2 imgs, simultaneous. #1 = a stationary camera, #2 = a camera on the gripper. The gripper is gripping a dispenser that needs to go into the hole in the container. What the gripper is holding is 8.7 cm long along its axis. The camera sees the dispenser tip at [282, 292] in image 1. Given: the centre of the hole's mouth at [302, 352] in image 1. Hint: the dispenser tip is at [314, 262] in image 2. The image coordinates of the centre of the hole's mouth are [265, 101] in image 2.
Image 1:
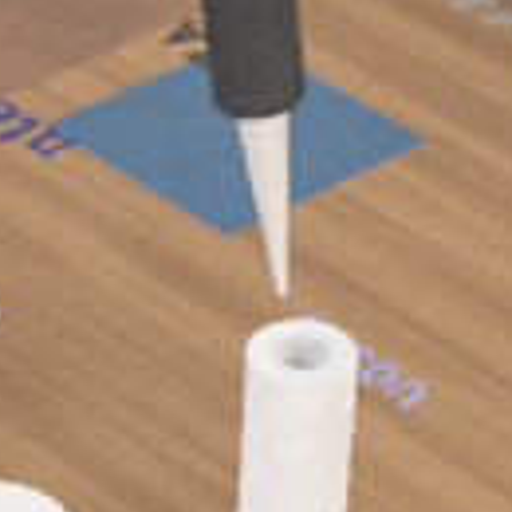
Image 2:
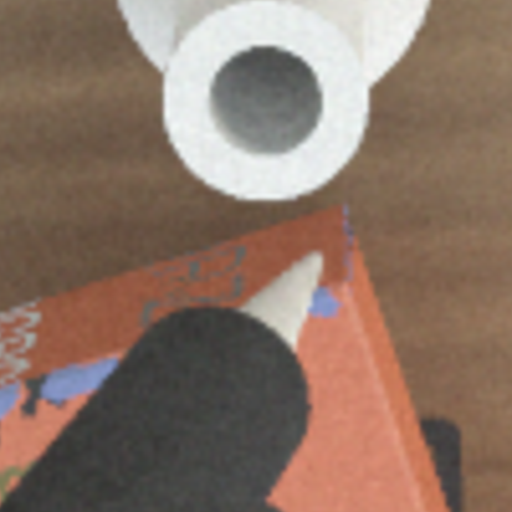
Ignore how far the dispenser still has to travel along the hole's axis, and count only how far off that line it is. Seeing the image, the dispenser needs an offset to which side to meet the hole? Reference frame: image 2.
The left

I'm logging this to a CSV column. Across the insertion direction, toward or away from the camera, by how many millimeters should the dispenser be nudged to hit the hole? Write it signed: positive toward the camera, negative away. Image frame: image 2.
5.9

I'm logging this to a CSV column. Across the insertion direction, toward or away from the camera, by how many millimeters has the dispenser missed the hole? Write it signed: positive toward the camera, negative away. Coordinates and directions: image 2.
-5.9

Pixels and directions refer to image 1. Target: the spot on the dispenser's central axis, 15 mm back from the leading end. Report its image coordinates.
[266, 153]

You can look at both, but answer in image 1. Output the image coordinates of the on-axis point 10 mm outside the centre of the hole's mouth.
[307, 272]

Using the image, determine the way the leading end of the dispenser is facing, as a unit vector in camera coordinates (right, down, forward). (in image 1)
[0.13, 0.81, 0.57]

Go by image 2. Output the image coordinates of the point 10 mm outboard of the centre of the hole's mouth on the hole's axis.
[262, 149]

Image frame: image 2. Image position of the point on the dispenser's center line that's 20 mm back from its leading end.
[220, 391]

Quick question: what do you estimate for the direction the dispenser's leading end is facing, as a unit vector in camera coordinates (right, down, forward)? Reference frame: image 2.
[0.24, -0.37, 0.90]

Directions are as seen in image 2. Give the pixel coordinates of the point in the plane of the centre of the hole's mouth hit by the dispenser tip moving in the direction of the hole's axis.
[314, 201]

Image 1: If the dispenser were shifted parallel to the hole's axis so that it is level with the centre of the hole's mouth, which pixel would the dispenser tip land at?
[277, 384]
